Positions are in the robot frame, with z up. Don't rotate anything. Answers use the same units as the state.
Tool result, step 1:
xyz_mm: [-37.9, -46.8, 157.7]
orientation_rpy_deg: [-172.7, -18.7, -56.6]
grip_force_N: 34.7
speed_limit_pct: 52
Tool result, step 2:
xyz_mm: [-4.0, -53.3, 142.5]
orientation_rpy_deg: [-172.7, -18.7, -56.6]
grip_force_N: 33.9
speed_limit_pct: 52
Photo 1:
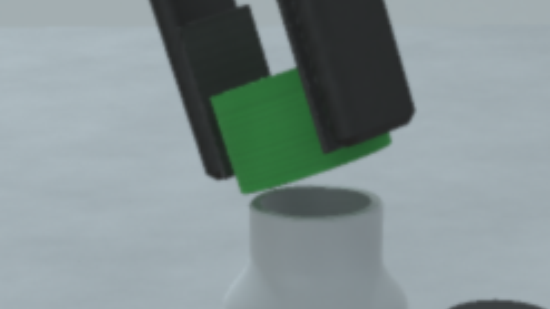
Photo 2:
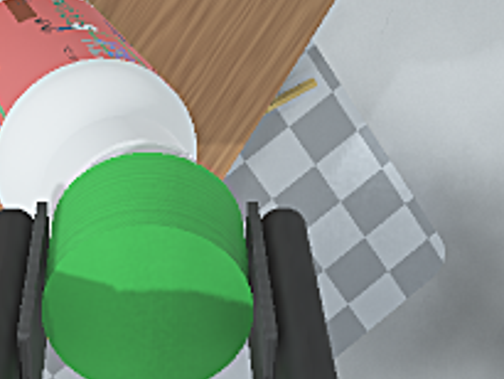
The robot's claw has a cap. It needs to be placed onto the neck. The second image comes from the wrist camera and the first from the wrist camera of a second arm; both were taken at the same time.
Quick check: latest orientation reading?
[-172.7, -18.7, -56.6]
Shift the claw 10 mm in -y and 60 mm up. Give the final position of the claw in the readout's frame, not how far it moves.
[-4.0, -63.3, 202.5]
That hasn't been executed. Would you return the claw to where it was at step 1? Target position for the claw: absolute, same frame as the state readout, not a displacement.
[-37.9, -46.8, 157.7]
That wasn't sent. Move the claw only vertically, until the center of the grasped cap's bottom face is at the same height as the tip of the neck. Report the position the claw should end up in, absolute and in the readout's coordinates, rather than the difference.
[-4.0, -53.3, 135.9]
